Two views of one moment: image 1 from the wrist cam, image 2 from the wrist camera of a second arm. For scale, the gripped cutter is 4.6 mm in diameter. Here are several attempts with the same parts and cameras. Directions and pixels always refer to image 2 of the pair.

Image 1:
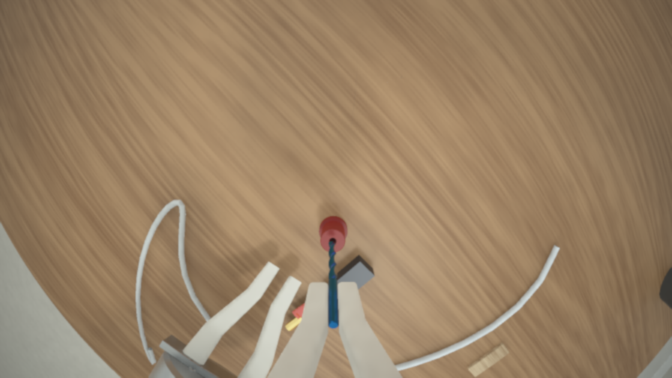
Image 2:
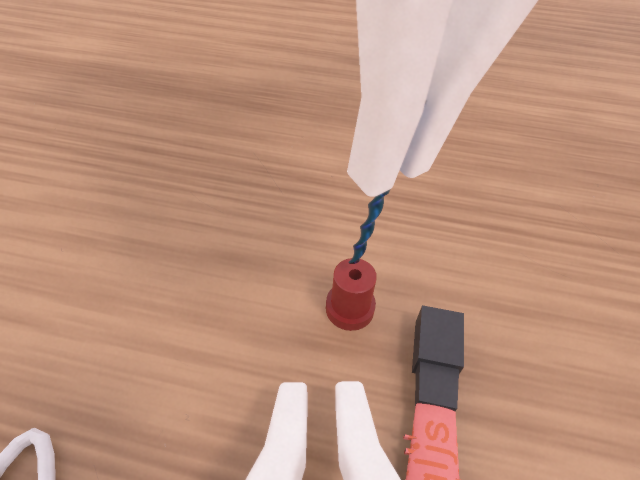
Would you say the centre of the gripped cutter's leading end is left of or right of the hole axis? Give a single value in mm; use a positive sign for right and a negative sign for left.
-1.1

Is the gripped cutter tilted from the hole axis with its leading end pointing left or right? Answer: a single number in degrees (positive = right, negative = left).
-7

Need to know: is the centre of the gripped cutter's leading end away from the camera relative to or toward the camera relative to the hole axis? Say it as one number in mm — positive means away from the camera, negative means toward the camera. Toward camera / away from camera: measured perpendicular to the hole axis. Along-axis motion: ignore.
0.9
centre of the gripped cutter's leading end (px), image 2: (354, 261)
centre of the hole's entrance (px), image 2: (355, 274)
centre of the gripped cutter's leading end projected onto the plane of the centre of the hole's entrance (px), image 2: (352, 272)
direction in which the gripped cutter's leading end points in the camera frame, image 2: [-0.13, 0.55, 0.82]

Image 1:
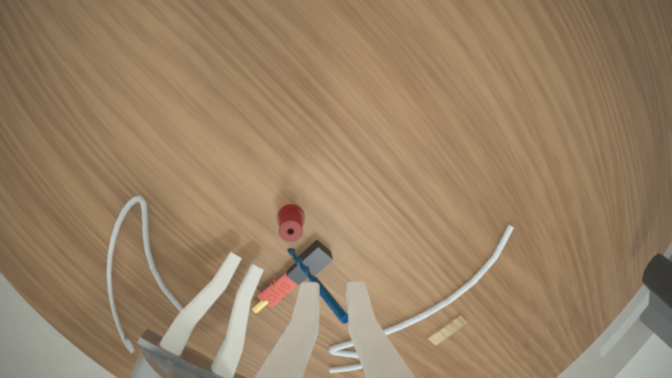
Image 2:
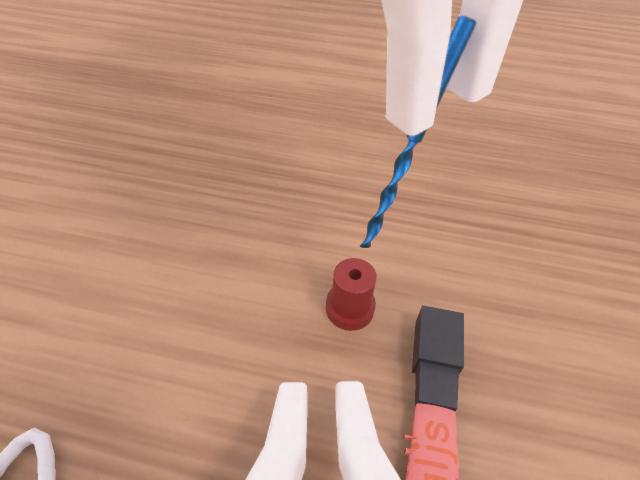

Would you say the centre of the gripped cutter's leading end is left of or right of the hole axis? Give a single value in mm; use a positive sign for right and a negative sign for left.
1.8

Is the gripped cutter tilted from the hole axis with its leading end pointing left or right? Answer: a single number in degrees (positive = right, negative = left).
-12

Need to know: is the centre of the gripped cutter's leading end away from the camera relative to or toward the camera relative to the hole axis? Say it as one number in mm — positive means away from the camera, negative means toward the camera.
-1.8
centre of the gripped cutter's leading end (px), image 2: (365, 246)
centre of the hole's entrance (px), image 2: (355, 274)
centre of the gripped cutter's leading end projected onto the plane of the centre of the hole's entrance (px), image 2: (359, 279)
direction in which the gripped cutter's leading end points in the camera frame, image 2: [-0.28, 0.76, 0.58]

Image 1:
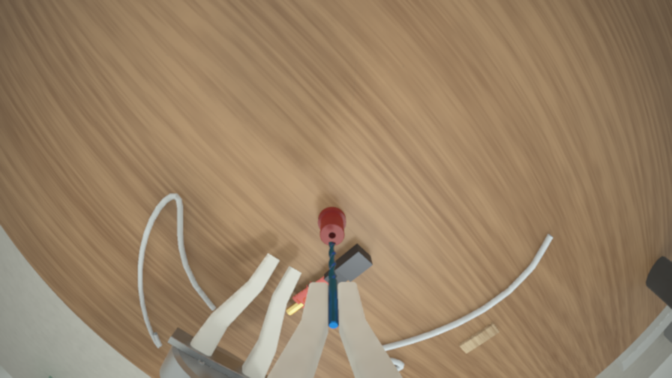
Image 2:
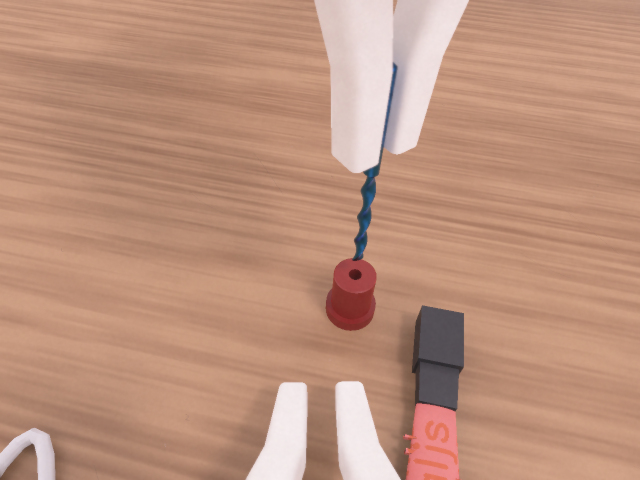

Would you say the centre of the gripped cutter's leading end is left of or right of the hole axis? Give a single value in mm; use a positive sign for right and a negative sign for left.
0.0

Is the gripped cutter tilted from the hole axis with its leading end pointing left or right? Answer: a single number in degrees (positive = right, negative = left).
0

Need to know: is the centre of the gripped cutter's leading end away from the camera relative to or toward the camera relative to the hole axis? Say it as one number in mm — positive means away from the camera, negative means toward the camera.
0.0
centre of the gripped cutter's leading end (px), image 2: (357, 258)
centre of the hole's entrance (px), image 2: (355, 274)
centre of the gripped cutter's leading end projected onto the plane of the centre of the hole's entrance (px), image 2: (355, 274)
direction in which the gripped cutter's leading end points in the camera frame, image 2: [-0.03, 0.64, 0.77]
